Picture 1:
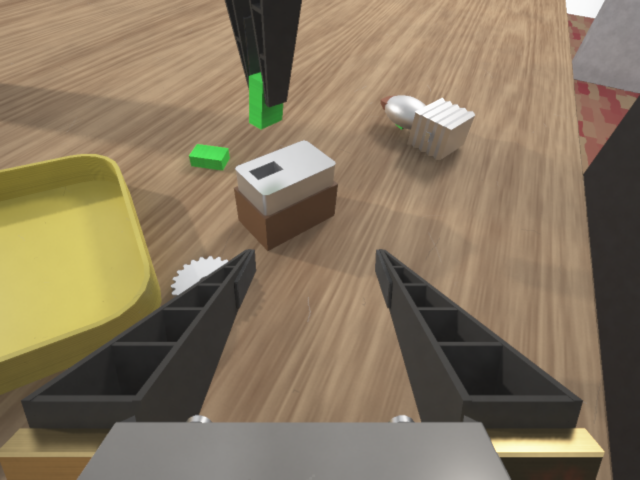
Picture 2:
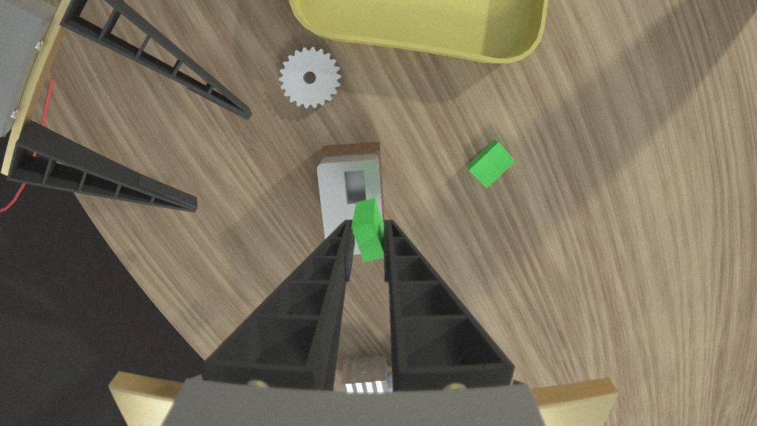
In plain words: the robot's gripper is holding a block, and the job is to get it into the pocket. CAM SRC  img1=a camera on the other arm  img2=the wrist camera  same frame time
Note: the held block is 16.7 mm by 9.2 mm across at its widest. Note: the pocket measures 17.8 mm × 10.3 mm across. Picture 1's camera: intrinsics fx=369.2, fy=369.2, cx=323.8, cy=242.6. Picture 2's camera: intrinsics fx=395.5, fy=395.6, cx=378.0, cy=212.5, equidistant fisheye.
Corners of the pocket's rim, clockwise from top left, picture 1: (248, 171), (273, 160), (284, 169), (258, 180)

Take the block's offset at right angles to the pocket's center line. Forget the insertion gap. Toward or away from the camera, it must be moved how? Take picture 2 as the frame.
Toward the camera

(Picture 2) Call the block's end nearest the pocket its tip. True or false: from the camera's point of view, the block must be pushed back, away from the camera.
False
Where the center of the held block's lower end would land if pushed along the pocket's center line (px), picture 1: (268, 160)

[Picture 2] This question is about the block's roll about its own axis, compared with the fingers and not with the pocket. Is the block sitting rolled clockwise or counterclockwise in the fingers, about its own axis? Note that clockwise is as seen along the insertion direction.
Counterclockwise
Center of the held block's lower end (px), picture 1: (265, 121)
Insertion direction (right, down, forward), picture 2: [-0.01, -0.36, 0.93]
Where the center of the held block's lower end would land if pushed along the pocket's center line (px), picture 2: (371, 198)
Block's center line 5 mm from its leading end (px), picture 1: (266, 112)

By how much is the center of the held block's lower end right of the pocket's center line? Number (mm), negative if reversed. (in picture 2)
+8.6

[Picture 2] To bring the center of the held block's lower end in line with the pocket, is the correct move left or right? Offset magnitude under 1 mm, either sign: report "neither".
Left
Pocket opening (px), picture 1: (266, 170)
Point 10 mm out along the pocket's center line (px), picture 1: (265, 155)

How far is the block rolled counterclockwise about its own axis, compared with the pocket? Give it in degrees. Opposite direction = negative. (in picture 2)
+12

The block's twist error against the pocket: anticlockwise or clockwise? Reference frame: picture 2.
The twist error is anticlockwise.
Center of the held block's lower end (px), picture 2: (370, 215)
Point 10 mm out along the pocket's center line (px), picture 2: (354, 193)
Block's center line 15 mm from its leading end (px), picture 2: (369, 231)
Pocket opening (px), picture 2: (355, 187)
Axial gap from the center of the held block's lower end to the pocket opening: 25.3 mm

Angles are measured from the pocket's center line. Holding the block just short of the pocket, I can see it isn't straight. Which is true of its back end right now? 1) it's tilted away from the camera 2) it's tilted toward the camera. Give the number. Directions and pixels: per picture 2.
1

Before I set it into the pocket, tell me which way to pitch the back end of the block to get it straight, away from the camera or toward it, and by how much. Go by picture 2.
Toward the camera by 5°

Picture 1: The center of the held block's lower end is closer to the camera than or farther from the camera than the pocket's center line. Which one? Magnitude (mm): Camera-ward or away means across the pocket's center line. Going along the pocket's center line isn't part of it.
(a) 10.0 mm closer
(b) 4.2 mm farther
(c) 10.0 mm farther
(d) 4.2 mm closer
c

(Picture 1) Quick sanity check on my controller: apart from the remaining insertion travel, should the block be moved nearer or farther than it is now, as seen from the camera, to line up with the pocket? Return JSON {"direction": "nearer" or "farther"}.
{"direction": "nearer"}
